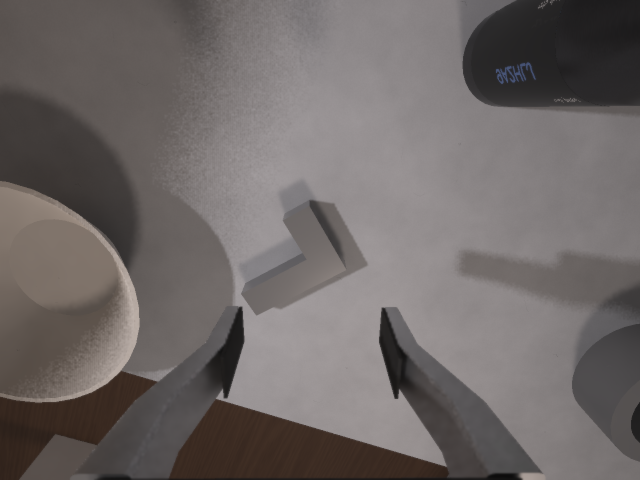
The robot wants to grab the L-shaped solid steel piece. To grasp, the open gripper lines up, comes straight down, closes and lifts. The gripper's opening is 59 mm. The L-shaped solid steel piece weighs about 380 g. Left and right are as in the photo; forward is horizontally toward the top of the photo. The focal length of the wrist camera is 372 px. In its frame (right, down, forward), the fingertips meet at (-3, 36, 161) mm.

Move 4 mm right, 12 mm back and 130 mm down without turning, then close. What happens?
It's held firmly, and lifts cleanly.

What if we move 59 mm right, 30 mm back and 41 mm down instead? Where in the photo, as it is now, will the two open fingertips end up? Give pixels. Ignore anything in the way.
(364, 329) and (468, 330)

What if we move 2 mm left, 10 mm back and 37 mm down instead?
(253, 303) and (363, 303)

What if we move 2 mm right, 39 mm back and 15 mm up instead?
(248, 421) and (385, 421)

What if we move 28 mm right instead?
(309, 323) and (445, 324)
